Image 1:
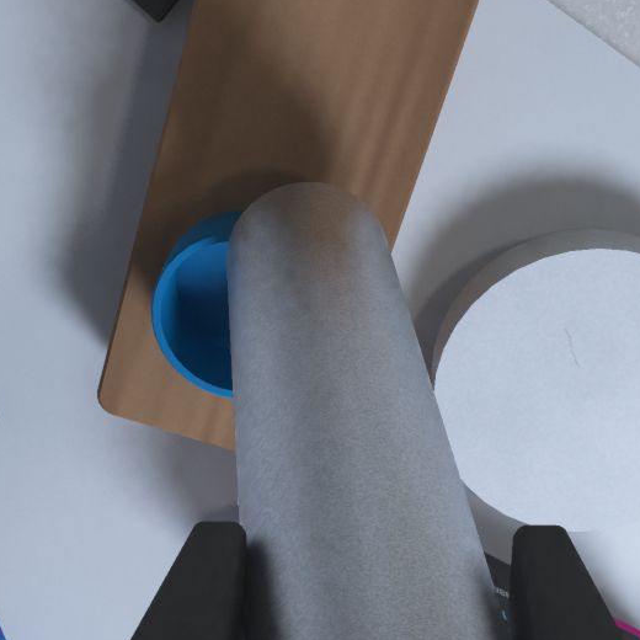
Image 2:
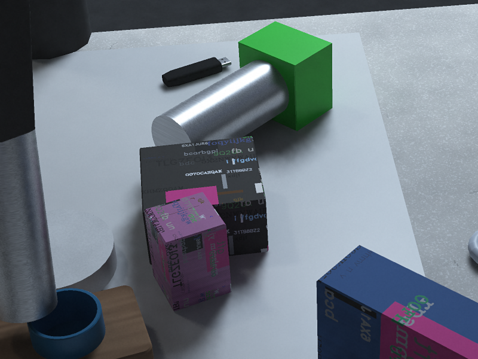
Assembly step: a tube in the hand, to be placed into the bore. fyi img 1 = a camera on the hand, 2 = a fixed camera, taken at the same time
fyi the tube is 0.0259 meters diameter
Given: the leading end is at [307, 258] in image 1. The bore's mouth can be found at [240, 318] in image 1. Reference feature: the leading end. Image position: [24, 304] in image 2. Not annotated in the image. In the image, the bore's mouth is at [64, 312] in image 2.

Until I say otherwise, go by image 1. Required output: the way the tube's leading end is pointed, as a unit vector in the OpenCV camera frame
[-0.11, -0.55, 0.83]
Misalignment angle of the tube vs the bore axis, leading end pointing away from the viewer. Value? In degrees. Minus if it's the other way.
-5
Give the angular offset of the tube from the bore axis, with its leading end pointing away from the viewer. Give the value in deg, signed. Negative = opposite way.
-5
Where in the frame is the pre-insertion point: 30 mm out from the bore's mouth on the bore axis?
[218, 392]
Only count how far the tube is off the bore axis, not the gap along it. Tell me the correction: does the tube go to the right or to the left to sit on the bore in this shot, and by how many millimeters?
To the left, 8.4 millimeters
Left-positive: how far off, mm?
-8.4 mm
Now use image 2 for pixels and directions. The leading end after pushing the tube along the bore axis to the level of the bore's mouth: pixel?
[25, 309]
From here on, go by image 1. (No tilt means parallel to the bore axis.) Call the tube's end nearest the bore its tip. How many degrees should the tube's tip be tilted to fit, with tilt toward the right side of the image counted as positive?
9°
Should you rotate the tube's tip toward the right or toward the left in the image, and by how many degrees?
Toward the right, 9°
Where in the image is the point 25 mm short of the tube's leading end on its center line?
[320, 332]
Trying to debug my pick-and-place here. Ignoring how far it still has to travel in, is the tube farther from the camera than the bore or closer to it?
Closer
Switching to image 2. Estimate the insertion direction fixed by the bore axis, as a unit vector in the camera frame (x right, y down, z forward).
[0.06, 0.81, 0.59]
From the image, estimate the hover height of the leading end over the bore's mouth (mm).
2.4
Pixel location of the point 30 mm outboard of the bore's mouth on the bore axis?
[51, 255]
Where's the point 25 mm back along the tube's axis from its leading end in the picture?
[16, 250]
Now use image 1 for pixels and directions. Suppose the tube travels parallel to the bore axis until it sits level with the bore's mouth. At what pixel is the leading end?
[308, 254]
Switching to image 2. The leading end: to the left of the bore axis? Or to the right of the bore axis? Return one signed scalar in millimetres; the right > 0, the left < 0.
-14.2
